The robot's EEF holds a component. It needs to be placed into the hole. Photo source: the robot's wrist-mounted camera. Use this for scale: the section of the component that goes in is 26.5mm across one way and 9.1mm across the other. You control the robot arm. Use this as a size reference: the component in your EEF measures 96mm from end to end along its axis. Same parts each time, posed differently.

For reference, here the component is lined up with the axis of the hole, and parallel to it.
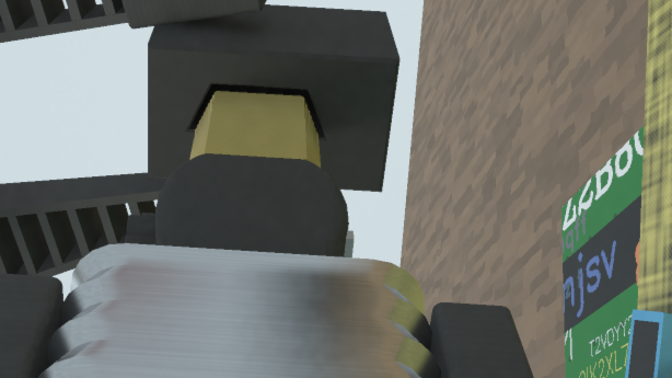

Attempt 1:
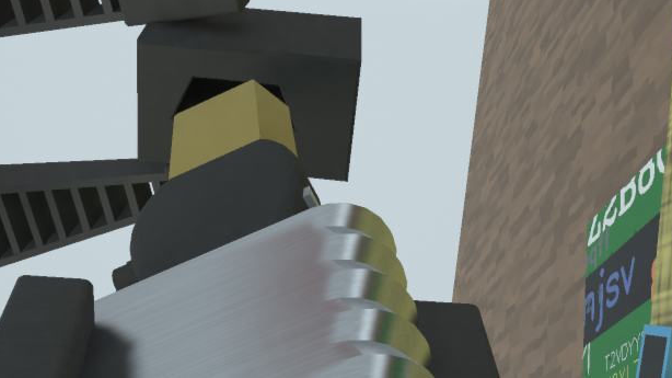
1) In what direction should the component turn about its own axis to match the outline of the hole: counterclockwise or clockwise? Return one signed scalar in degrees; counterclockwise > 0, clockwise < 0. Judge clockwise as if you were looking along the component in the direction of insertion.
-29
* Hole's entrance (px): (234, 103)
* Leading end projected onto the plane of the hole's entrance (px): (235, 76)
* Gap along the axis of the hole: 19.4 mm

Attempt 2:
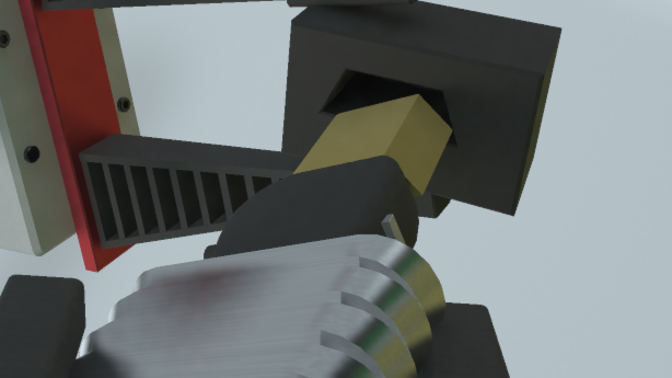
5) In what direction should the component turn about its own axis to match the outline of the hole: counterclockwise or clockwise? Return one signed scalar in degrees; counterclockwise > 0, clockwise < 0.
-28
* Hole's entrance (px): (390, 105)
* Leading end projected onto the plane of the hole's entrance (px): (390, 115)
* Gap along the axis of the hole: 3.2 mm

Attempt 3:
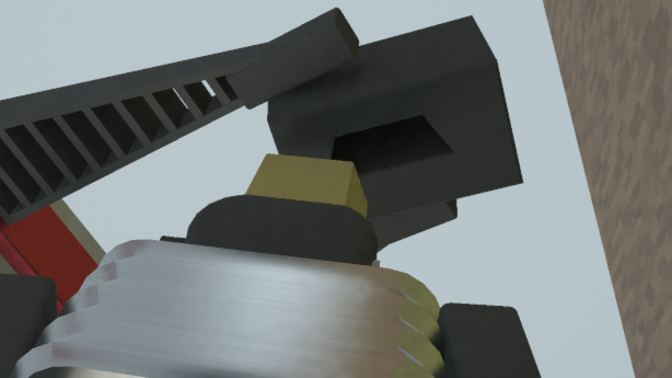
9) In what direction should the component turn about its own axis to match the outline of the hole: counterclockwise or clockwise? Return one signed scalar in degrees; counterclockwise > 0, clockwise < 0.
19
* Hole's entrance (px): (384, 147)
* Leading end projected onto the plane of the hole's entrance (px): (307, 149)
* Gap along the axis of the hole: 12.0 mm

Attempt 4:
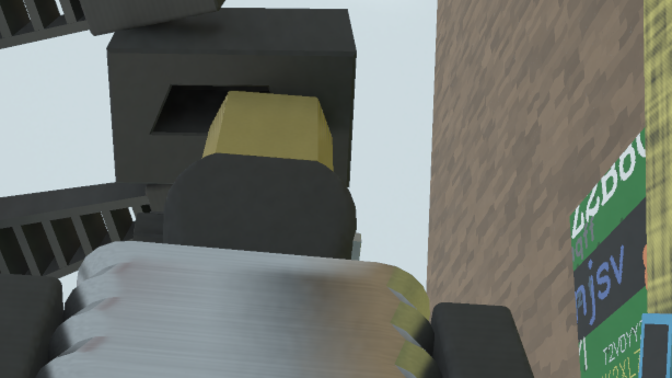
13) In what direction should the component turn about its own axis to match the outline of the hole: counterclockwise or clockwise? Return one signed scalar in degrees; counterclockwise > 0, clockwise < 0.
3
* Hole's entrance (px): (219, 110)
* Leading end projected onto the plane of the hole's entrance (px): (272, 110)
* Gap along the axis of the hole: 0.8 mm

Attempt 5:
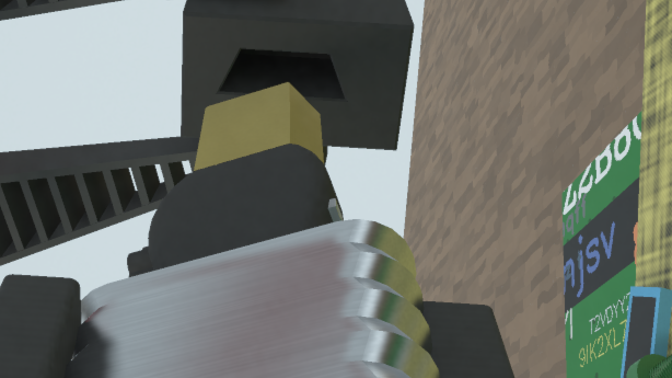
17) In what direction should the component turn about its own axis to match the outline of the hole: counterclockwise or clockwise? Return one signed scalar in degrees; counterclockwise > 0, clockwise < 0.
-22
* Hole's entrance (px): (283, 74)
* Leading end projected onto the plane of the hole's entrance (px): (256, 75)
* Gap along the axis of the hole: 18.4 mm

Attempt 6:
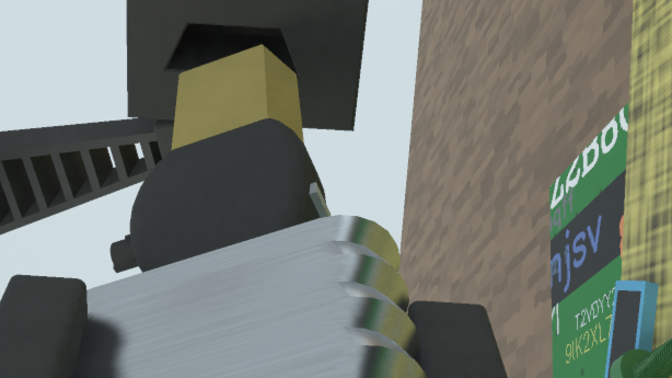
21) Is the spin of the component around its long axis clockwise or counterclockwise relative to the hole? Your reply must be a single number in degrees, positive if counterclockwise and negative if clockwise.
25
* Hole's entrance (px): (233, 50)
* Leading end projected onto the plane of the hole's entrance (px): (232, 52)
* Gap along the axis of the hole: 12.0 mm

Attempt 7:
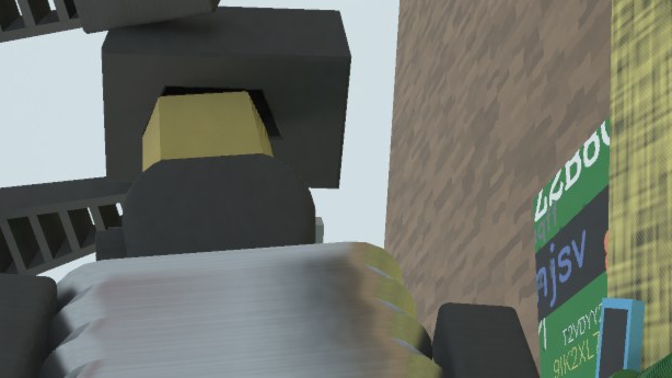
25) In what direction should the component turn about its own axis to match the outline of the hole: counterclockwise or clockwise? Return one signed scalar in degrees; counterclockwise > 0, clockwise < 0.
-3
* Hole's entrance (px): (213, 112)
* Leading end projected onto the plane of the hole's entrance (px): (204, 108)
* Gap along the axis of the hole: 1.6 mm
